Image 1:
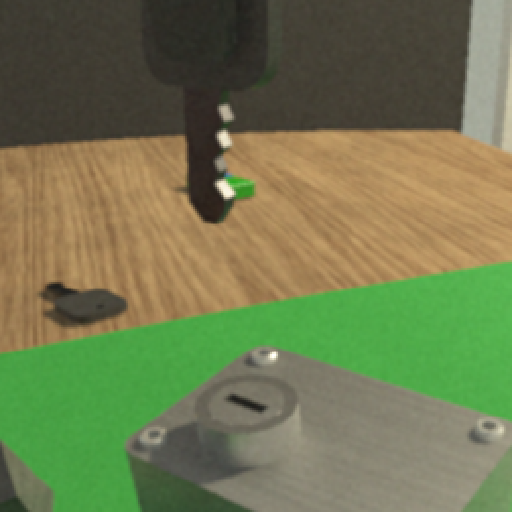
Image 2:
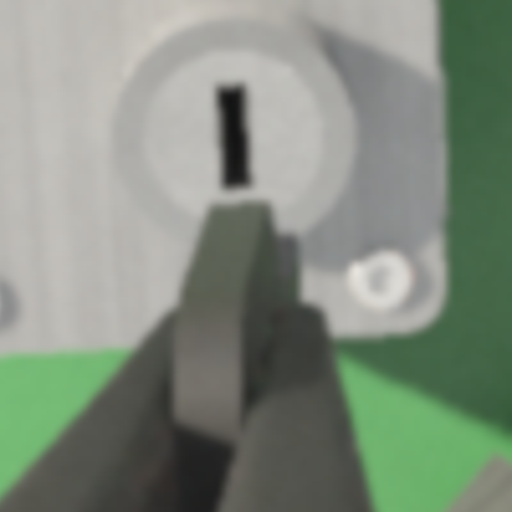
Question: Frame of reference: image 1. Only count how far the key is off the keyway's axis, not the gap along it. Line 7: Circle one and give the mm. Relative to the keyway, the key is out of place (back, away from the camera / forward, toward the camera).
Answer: Forward, toward the camera, 3.6 mm
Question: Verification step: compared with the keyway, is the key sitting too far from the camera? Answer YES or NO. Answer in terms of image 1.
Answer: NO
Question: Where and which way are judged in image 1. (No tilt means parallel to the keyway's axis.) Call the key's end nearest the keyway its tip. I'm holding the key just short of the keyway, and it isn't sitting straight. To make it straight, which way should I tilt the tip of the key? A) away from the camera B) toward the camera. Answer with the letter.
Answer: A
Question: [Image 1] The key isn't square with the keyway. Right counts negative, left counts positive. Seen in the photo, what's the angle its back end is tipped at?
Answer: -3°
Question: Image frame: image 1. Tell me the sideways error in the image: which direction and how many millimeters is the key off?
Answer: Left, 2.1 mm
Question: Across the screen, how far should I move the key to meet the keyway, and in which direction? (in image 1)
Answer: 2.1 mm to the right
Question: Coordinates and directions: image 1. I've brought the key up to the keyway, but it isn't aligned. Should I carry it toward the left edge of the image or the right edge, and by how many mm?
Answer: The right edge, 2.1 mm
